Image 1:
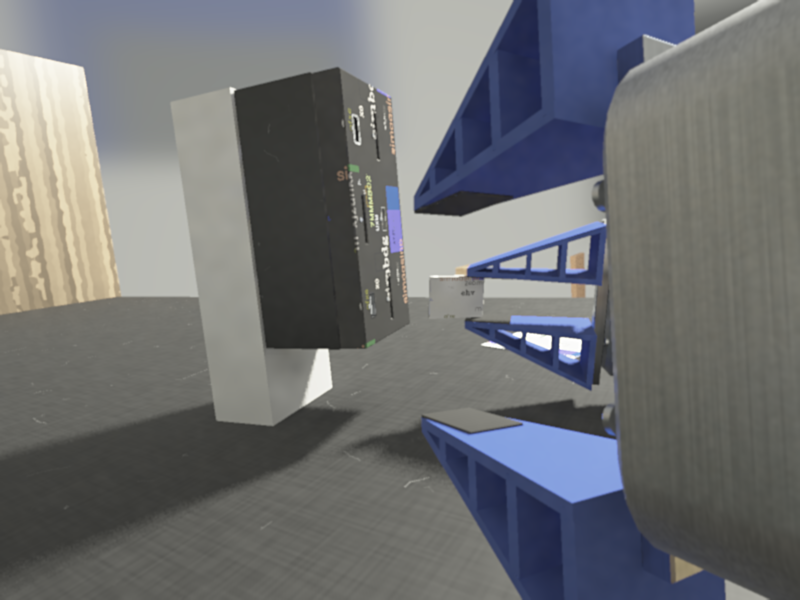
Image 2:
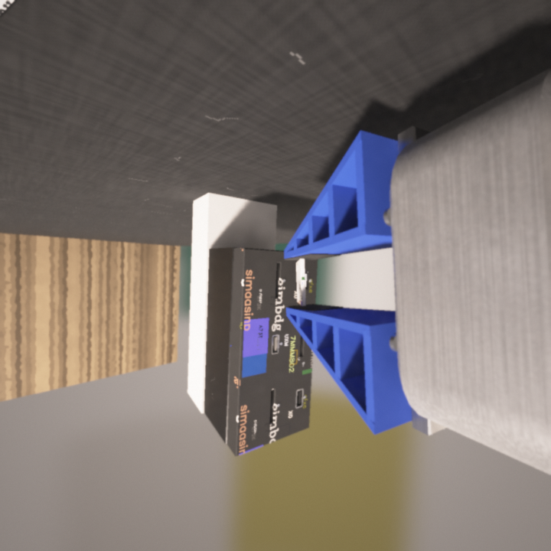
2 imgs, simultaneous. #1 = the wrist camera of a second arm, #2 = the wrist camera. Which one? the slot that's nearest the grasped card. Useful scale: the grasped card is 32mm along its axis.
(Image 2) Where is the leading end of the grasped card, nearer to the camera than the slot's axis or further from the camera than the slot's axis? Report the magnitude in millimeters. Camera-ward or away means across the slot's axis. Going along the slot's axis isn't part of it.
1 mm nearer

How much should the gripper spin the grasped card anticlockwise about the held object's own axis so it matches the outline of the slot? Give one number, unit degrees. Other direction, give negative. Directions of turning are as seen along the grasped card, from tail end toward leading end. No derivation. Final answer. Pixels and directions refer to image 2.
-3

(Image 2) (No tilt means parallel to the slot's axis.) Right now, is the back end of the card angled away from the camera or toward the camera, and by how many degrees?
Toward the camera, 34 degrees

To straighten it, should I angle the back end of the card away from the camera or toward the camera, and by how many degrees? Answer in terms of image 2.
Away from the camera, 34 degrees
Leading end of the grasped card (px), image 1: [429, 297]
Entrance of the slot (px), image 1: [390, 297]
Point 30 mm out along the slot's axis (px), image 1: [440, 296]
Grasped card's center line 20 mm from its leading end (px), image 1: [463, 296]
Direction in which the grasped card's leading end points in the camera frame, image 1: [-0.98, 0.03, -0.21]
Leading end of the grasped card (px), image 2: [298, 282]
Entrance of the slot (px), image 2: [278, 280]
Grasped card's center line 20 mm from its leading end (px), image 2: [301, 282]
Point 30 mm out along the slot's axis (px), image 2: [306, 284]
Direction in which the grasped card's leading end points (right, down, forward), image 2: [0.01, 0.03, 1.00]
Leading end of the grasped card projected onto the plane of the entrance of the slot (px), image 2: [277, 279]
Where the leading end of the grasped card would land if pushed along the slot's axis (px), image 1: [391, 298]
